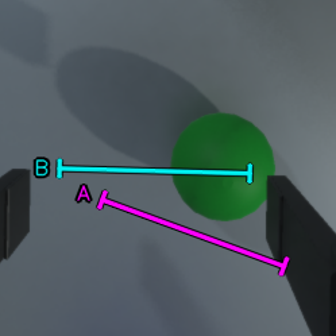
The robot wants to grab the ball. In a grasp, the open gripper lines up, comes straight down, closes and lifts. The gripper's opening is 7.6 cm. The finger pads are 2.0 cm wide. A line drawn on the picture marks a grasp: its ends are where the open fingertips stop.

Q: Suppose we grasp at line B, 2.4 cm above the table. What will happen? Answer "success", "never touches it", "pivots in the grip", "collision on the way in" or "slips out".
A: collision on the way in
